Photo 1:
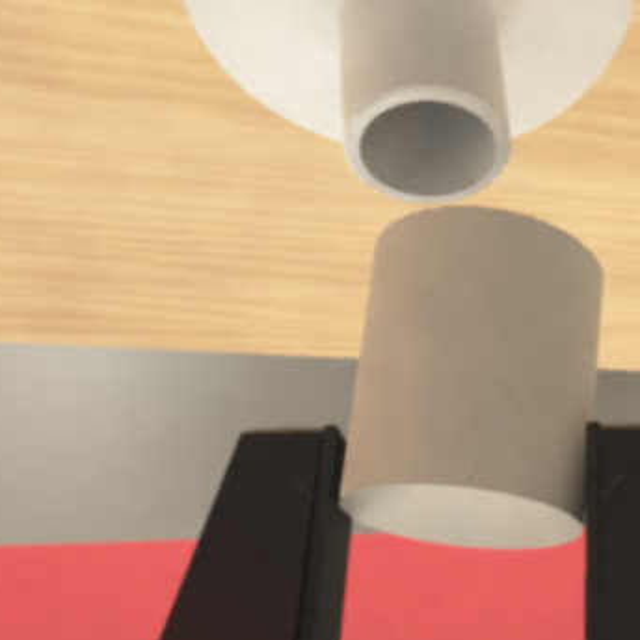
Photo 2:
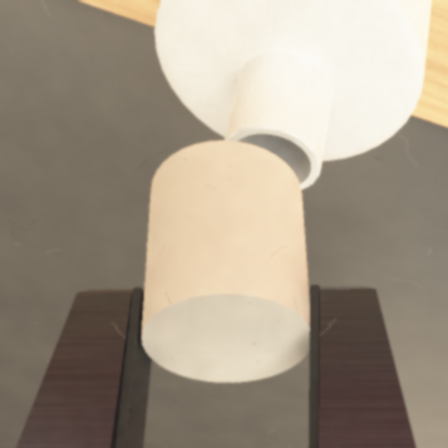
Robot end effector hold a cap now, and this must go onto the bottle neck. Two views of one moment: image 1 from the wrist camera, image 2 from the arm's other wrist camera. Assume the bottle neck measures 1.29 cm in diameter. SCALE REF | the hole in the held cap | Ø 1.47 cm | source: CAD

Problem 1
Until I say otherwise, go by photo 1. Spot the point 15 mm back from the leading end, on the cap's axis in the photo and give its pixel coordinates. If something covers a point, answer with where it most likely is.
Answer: (470, 447)

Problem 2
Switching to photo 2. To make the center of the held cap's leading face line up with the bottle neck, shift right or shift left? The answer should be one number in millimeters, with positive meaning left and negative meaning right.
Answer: -4.4

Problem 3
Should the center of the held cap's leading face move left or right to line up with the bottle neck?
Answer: right

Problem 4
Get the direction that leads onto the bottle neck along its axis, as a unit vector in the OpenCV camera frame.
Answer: [0.13, -0.92, 0.38]

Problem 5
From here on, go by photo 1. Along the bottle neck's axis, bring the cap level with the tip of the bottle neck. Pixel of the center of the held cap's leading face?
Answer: (481, 177)

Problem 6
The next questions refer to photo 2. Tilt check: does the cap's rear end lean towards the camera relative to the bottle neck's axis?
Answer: yes

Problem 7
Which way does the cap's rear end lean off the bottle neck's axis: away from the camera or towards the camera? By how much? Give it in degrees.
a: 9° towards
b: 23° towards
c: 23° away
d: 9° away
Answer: a

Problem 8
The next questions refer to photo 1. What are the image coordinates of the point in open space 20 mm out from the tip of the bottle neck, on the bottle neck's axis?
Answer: (448, 377)

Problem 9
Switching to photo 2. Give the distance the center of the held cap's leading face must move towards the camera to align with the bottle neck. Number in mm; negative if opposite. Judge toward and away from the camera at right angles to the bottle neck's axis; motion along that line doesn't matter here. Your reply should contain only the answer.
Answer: -2.7

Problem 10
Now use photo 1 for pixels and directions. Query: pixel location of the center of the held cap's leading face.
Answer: (491, 267)

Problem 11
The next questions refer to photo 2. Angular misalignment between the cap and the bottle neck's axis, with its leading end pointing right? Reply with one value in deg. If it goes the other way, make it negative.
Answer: -10

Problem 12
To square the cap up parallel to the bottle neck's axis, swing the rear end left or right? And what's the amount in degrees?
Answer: 10° left

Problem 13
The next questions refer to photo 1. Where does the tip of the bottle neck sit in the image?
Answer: (429, 151)

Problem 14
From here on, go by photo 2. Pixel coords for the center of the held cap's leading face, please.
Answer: (227, 196)

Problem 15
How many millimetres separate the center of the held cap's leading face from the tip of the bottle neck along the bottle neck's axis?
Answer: 8.6 mm

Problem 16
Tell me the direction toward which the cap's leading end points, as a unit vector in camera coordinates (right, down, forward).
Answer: [-0.07, -0.88, 0.47]

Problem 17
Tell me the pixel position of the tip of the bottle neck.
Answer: (271, 162)

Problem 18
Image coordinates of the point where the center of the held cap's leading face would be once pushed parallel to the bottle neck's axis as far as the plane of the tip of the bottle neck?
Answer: (240, 140)

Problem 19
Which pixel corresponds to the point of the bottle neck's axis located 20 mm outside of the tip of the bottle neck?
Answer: (244, 296)

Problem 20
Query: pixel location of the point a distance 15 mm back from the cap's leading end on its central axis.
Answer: (228, 298)

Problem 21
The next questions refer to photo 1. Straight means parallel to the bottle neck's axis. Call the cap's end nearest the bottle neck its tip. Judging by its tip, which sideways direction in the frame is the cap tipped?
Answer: Right

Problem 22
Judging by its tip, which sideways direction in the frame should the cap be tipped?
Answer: Left
